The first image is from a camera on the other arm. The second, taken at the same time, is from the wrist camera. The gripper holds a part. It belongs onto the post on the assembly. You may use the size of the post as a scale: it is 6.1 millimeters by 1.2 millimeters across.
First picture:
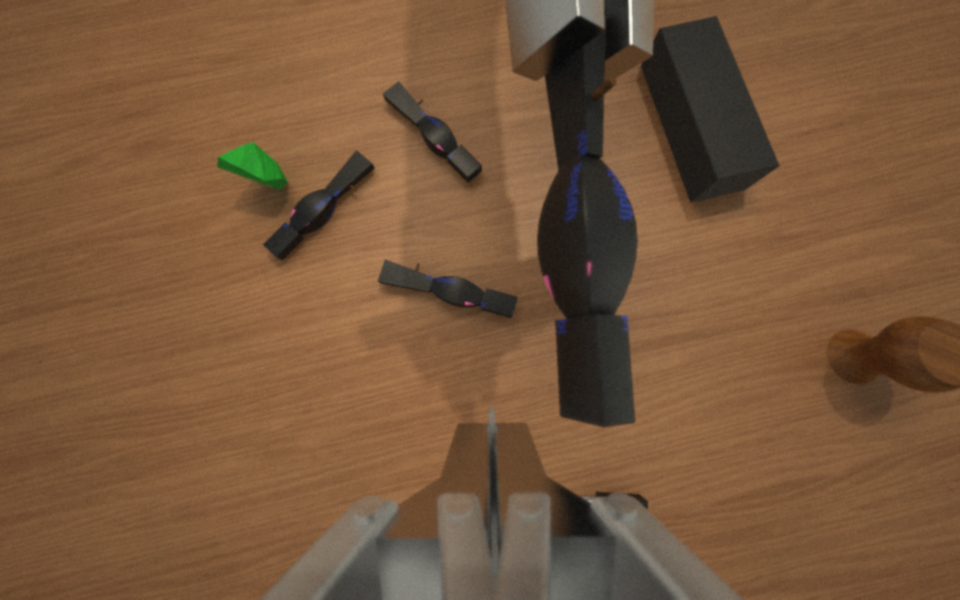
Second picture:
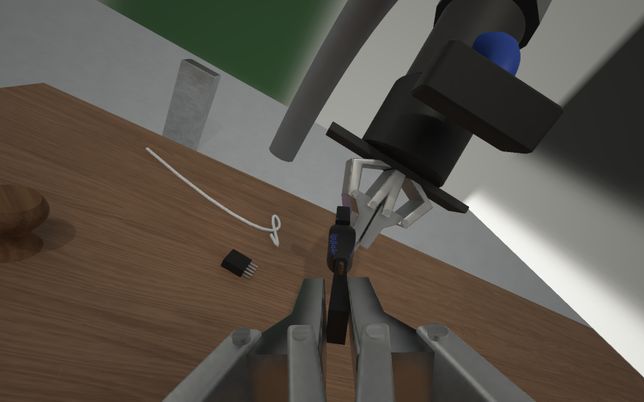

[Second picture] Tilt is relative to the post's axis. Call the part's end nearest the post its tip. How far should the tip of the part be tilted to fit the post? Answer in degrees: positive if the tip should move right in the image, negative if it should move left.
-4°

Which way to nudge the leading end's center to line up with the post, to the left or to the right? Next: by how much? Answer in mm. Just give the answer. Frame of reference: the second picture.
right, 6.3 mm

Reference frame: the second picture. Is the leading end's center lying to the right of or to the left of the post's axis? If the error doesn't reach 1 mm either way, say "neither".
left

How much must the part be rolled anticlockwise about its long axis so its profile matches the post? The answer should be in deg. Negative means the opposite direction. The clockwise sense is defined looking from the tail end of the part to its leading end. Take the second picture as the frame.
-27

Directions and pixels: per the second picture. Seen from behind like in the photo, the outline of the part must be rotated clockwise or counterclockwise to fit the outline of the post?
clockwise

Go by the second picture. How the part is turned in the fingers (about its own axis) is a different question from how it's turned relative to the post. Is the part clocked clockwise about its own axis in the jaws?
yes

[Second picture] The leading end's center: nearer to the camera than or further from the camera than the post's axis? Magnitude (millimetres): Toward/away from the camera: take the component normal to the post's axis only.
nearer, 25.4 mm

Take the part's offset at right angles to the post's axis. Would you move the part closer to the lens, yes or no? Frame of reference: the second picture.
No

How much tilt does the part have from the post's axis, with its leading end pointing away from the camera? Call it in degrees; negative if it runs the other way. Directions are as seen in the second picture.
-5

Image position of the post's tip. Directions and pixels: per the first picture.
(491, 409)

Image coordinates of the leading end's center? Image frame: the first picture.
(595, 419)

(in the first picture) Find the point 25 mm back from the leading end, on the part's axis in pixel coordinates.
(588, 298)

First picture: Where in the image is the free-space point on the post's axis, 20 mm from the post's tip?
(489, 327)

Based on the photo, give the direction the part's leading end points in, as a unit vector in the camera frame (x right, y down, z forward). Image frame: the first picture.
[0.02, 0.99, -0.13]

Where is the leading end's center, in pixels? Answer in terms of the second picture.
(342, 215)

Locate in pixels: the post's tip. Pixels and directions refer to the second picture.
(356, 247)

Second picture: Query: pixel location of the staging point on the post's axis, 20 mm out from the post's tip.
(359, 262)

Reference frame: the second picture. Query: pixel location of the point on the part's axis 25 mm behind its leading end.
(341, 234)

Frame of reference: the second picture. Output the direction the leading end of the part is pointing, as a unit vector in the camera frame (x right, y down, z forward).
[0.10, -0.38, 0.92]

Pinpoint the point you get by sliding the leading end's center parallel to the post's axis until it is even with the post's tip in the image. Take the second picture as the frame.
(342, 214)

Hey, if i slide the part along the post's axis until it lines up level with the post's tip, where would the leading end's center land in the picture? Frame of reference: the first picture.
(596, 427)

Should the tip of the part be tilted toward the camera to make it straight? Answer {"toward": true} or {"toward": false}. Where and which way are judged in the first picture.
{"toward": false}
